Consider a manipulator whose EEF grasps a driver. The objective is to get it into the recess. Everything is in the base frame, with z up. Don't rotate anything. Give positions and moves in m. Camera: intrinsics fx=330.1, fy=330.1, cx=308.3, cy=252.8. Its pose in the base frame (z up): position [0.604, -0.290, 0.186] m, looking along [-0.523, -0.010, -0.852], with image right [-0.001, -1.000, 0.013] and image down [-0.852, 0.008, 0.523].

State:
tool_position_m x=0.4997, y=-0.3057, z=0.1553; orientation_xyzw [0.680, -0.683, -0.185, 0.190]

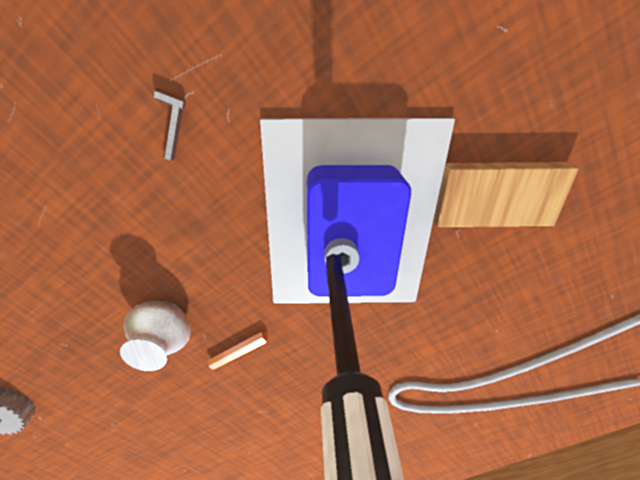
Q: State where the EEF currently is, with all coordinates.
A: x=0.4997, y=-0.3057, z=0.1553
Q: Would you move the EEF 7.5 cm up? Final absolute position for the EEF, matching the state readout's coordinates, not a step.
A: x=0.4997, y=-0.3057, z=0.2303
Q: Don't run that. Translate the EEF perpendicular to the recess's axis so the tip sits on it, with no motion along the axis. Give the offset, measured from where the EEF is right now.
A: x=-0.0043, y=-0.0056, z=0.0000
